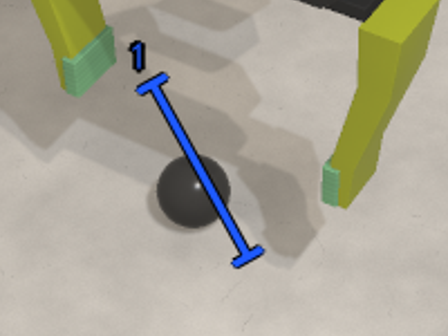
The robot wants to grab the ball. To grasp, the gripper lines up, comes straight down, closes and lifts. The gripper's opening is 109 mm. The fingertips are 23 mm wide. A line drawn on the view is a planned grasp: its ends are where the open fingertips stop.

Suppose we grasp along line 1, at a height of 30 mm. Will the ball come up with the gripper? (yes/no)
no
